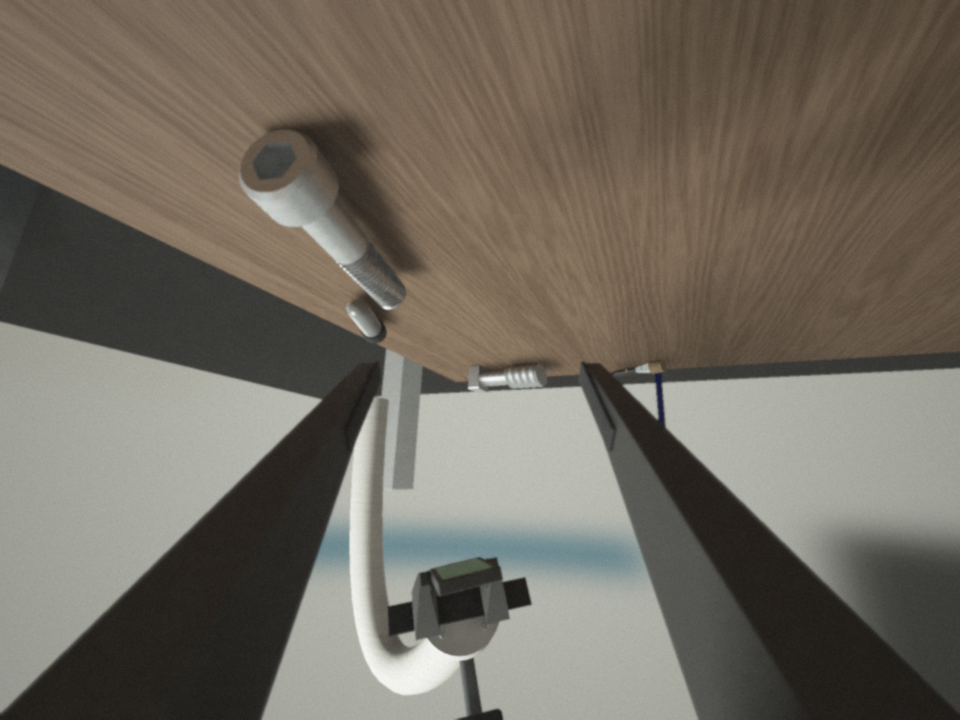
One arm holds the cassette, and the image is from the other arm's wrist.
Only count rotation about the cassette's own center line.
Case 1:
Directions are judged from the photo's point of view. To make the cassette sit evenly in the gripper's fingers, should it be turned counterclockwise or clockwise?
Clockwise
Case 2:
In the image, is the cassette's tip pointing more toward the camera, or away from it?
Toward
